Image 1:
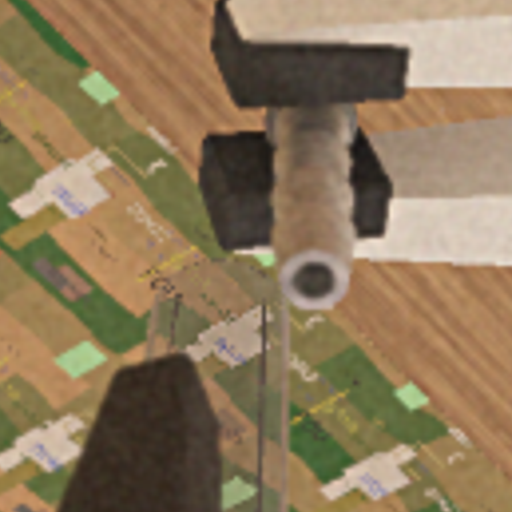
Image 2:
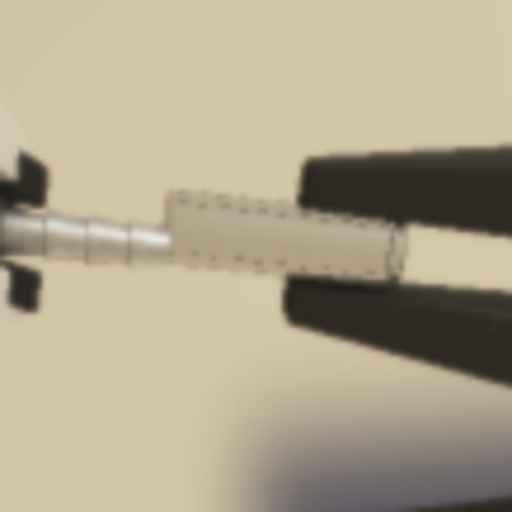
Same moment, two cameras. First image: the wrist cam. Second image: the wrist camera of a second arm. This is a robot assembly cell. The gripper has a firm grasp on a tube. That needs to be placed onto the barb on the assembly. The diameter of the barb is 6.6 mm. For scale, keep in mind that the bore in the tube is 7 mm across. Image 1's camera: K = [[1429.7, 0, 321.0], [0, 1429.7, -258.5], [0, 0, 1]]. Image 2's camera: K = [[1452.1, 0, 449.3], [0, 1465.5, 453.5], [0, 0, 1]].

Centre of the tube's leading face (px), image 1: (219, 315)
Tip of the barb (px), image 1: (314, 280)
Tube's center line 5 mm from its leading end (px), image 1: (216, 362)
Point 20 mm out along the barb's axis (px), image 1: (318, 492)
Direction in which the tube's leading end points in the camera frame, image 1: [-0.02, -0.28, 0.96]
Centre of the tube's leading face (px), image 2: (165, 226)
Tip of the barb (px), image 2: (166, 248)
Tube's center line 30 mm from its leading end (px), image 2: (378, 250)
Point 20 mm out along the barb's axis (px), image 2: (315, 264)
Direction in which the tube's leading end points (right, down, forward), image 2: [-0.96, -0.07, -0.28]
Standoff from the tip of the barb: 0.1 mm
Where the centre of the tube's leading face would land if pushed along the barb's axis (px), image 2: (164, 226)
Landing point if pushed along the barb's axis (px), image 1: (220, 314)
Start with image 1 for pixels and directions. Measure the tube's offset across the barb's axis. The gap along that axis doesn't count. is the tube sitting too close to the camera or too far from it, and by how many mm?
too far from the camera, 3.1 mm
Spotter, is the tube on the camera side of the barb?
No
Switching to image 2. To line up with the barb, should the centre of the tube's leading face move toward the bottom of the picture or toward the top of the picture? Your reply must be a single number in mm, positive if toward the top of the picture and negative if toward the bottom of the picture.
-2.9
